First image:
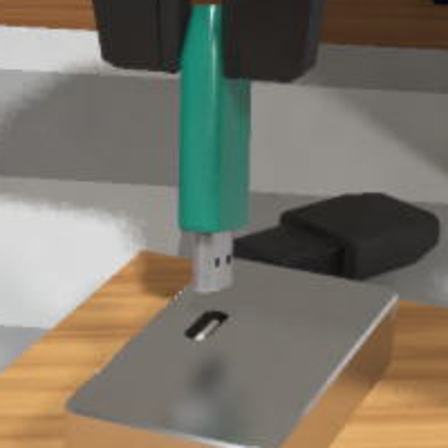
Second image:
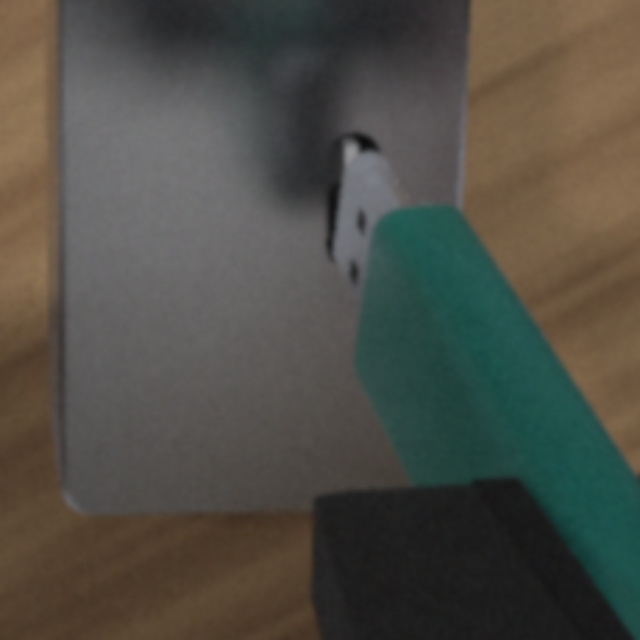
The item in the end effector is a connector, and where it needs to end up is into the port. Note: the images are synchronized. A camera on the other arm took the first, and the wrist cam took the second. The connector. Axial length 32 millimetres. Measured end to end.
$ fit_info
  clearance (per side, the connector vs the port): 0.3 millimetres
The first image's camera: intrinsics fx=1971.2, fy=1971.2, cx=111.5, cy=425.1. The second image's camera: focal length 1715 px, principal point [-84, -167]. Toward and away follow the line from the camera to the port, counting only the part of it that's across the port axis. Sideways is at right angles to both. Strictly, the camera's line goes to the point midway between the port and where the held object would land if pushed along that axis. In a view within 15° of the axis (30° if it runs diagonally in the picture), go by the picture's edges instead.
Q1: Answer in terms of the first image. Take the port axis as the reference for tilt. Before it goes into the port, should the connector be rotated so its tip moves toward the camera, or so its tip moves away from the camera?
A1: It should be rotated so its tip moves away from the camera.

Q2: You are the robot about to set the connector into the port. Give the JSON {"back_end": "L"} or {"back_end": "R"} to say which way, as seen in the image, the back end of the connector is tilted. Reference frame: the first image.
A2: {"back_end": "L"}

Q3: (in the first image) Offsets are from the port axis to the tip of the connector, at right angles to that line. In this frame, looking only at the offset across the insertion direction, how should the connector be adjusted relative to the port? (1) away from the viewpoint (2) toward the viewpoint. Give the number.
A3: 1

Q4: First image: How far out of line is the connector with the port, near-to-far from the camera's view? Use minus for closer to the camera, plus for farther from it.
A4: -2.5 mm

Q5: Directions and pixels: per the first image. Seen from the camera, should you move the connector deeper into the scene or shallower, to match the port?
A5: Deeper
